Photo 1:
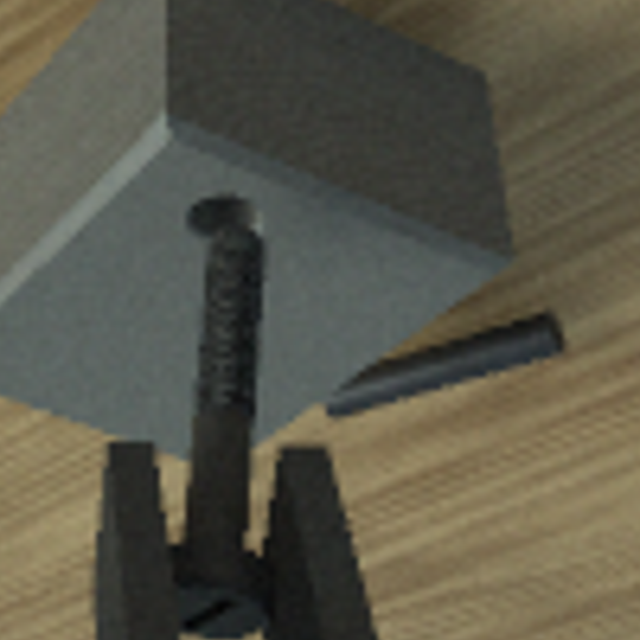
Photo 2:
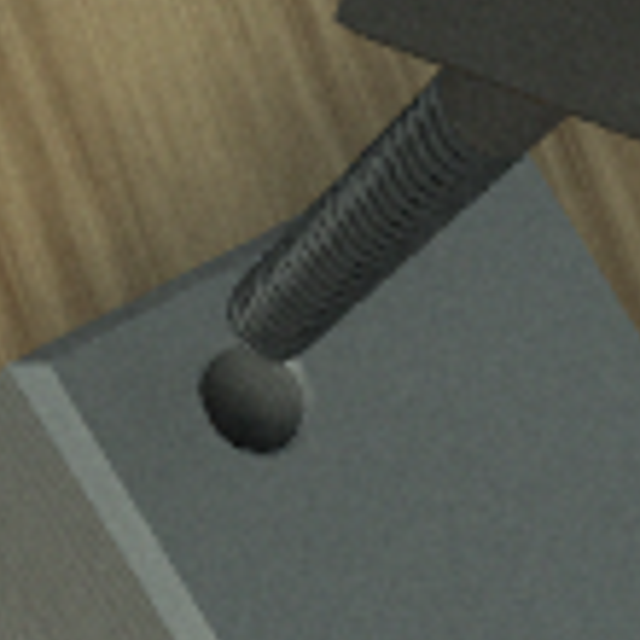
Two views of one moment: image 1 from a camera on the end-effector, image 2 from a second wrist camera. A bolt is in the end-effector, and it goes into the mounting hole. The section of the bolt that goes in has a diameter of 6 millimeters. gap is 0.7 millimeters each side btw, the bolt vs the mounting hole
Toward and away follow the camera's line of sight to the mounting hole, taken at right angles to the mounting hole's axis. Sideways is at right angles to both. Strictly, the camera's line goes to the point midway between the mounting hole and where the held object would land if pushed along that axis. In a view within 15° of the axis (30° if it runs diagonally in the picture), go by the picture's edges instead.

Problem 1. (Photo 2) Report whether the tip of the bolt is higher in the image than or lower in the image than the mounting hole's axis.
higher
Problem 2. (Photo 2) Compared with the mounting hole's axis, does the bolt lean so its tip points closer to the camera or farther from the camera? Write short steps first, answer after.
Tip at (269, 319)
20 mm back along its center line: (472, 123)
If it were straight, that would be at (485, 99)
The difference has a component of 24.9 px closer to the camera
At about 15.81 px/mm, that's 24.9 / 15.81 = 1.6 mm
Its back end leans asin(1.6 / 20) = 5° that way, so its tip points farther from the camera
So: farther
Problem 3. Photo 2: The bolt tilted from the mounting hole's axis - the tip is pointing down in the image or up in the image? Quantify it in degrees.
up, 1°
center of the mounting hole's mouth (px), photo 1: (224, 220)
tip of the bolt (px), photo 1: (237, 242)
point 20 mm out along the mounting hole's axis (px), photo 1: (227, 381)
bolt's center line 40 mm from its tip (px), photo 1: (209, 604)
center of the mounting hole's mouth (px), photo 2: (257, 395)
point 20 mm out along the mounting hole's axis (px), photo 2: (457, 206)
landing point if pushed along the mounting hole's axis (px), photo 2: (229, 360)
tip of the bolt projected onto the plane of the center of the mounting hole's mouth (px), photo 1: (236, 205)
